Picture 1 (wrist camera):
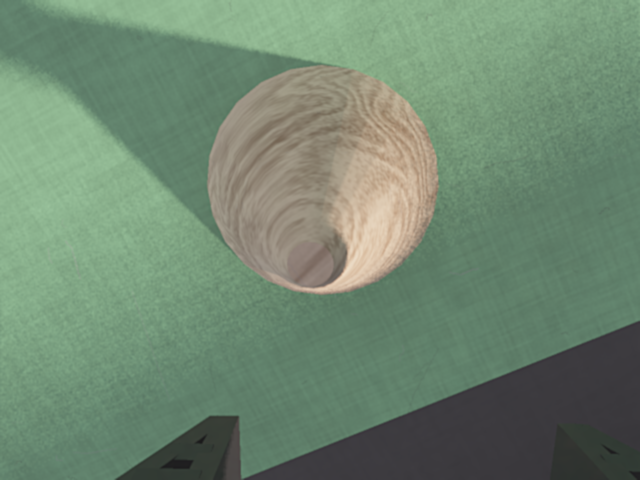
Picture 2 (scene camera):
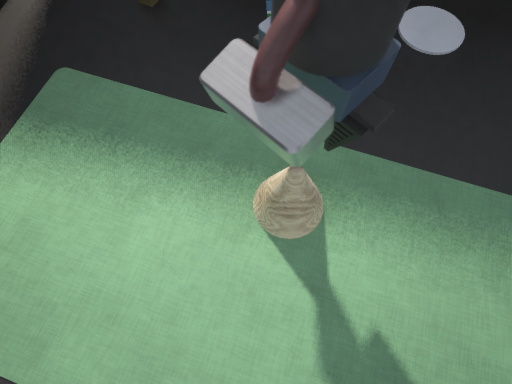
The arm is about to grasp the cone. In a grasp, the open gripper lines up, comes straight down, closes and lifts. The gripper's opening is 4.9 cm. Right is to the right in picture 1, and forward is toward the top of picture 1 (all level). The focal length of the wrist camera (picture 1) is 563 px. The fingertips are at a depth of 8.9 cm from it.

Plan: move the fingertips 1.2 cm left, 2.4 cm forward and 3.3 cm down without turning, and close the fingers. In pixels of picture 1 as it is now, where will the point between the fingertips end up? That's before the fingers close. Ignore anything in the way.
(325, 257)

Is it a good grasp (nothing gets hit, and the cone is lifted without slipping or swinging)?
Yes

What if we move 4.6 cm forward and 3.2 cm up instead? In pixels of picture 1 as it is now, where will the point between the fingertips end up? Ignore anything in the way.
(451, 236)

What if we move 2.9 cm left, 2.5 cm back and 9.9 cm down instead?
(279, 336)
